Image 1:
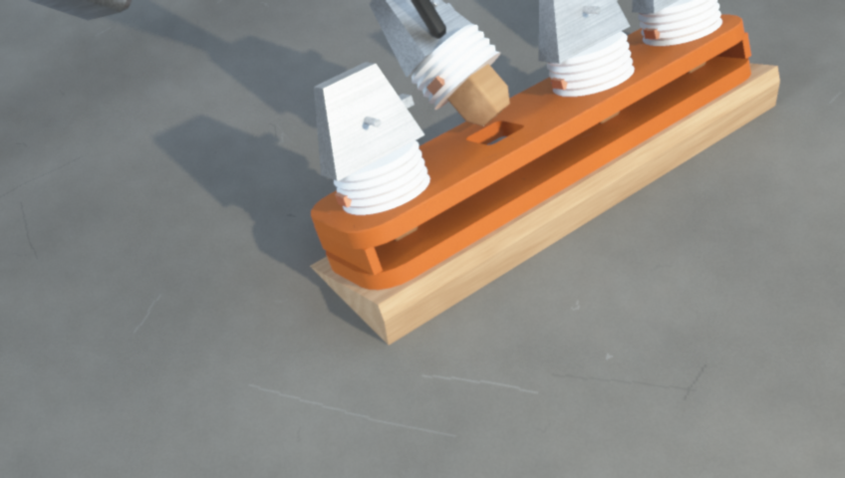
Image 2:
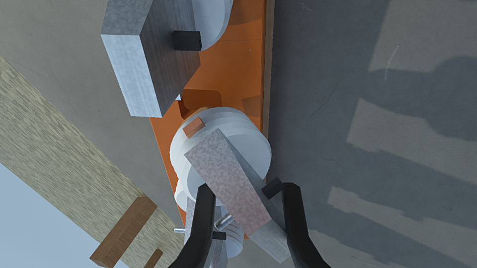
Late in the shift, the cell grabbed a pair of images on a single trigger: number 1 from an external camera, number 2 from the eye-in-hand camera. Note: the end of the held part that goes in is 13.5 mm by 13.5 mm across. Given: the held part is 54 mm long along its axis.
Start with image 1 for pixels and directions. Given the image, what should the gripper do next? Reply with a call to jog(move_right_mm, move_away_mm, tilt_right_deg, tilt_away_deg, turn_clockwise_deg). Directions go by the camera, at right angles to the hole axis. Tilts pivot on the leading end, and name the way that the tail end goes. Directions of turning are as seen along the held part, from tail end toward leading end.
jog(-2.1, -1.2, 24, -22, 26)

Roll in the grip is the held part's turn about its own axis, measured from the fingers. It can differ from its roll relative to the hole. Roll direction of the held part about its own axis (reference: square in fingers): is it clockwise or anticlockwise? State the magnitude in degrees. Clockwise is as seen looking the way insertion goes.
29 deg anticlockwise

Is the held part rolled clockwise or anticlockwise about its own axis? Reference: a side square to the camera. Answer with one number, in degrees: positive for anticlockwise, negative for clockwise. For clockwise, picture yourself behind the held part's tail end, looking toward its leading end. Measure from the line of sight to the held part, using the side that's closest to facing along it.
-36
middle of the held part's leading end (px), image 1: [496, 115]
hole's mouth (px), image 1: [494, 132]
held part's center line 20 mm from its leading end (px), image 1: [456, 68]
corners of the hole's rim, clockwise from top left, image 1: [463, 139], [499, 120], [527, 125], [490, 146]
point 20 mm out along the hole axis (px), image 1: [478, 76]
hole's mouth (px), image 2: [200, 106]
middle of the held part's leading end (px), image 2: [198, 122]
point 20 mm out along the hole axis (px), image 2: [189, 151]
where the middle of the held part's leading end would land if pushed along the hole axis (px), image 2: [201, 111]
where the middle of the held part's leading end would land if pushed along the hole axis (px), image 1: [500, 129]

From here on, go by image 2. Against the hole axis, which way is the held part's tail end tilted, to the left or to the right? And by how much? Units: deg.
26 deg right

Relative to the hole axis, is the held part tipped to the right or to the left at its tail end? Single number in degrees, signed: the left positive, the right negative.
-26
